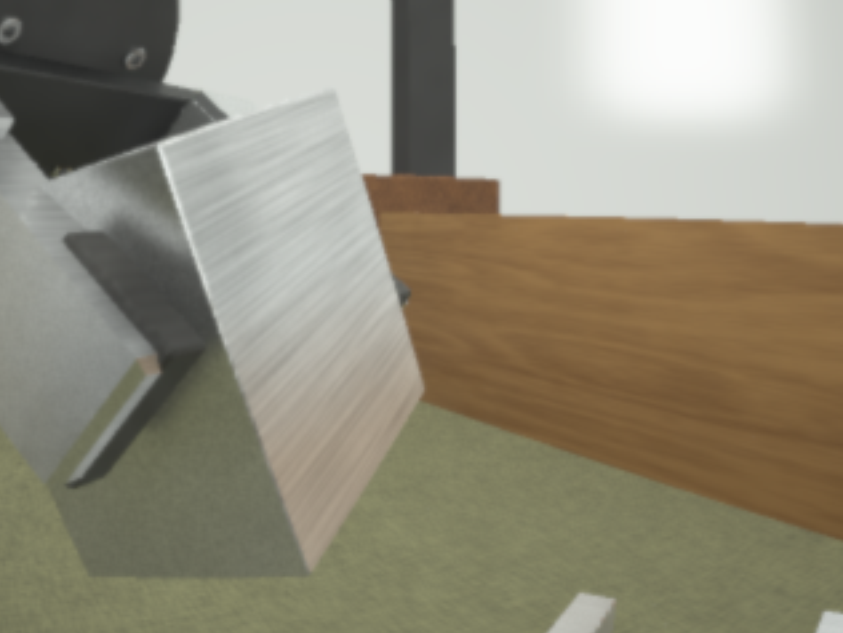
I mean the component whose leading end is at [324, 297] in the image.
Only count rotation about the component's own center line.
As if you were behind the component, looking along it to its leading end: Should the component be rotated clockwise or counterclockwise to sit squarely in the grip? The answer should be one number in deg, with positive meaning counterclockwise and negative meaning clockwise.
15
